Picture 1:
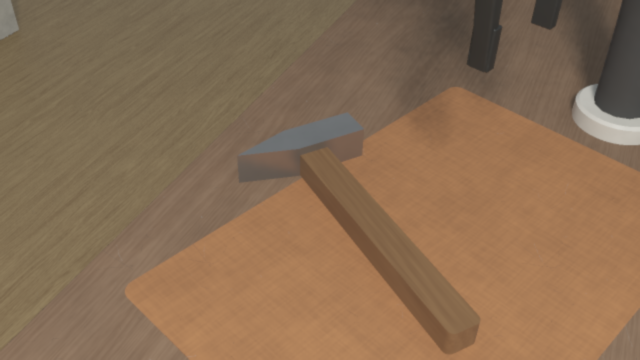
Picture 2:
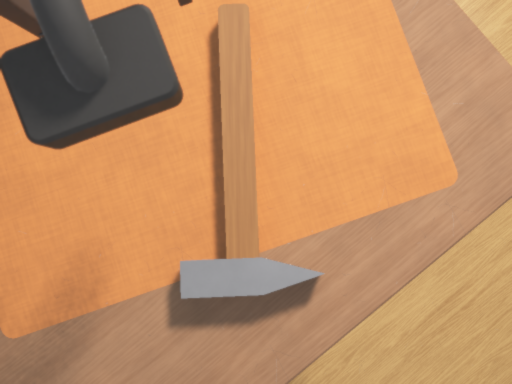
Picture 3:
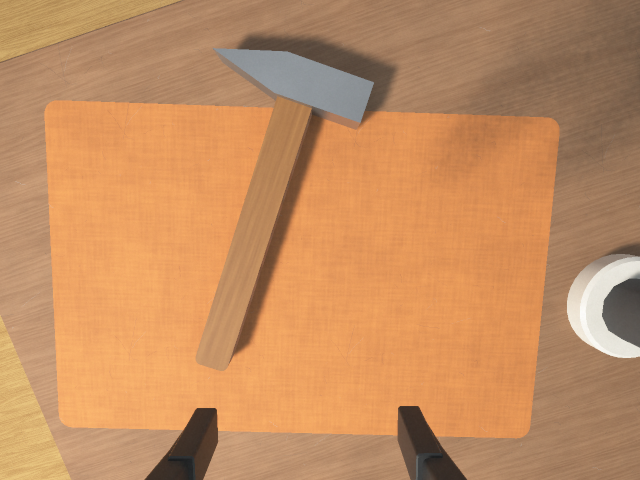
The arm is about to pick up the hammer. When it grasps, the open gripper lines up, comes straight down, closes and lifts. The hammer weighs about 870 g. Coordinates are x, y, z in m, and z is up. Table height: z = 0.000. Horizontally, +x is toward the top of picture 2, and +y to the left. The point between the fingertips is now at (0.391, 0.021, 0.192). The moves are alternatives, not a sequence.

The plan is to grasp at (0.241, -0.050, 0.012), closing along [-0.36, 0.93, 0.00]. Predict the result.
A finger hits the hammer on the way in.

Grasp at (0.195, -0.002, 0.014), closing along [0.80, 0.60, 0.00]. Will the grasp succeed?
No

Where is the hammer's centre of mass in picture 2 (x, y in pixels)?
(239, 260)
